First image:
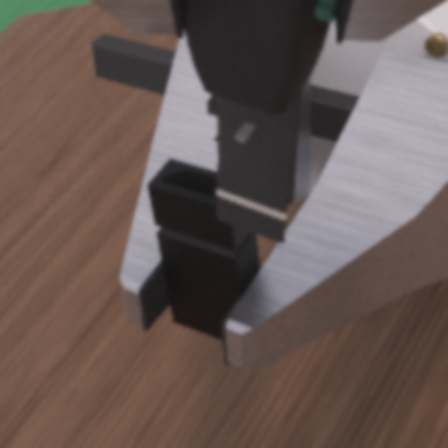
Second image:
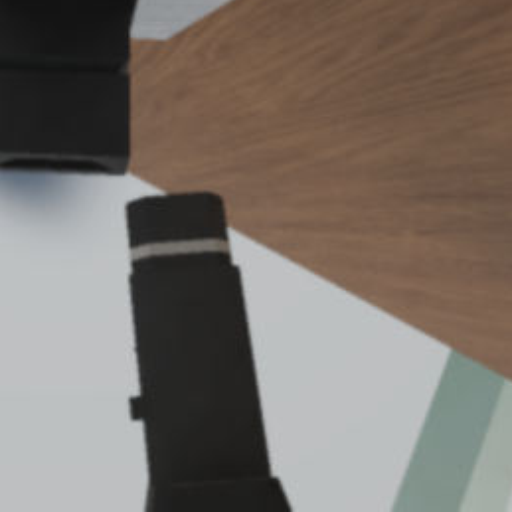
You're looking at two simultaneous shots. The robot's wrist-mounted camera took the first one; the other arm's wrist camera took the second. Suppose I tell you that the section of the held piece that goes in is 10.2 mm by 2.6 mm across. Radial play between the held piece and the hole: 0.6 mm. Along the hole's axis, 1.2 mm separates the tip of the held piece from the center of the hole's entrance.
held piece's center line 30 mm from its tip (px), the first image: (259, 50)
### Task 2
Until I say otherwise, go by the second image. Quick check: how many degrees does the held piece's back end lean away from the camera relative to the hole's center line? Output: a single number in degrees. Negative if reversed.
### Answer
0
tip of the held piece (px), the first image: (253, 225)
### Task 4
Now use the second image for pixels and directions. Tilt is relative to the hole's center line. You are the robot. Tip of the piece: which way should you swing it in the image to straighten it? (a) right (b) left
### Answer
a
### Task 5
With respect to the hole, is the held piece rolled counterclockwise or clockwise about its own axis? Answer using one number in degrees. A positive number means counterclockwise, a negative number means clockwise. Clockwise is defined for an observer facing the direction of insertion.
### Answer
1
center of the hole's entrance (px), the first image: (198, 182)
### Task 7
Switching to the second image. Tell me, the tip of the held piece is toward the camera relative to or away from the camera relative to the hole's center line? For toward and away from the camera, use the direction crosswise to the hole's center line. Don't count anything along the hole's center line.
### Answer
away
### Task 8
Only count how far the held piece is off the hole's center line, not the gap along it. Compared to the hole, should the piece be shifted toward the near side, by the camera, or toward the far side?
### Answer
Toward the near side, 6.5 mm.
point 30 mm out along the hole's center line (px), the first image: (173, 10)
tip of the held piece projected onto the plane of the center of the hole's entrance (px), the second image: (174, 184)
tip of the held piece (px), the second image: (174, 196)
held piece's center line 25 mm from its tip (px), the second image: (209, 469)
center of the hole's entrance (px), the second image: (53, 164)
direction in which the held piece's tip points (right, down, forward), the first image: [-0.03, 0.80, 0.60]
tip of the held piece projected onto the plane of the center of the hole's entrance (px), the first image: (254, 232)
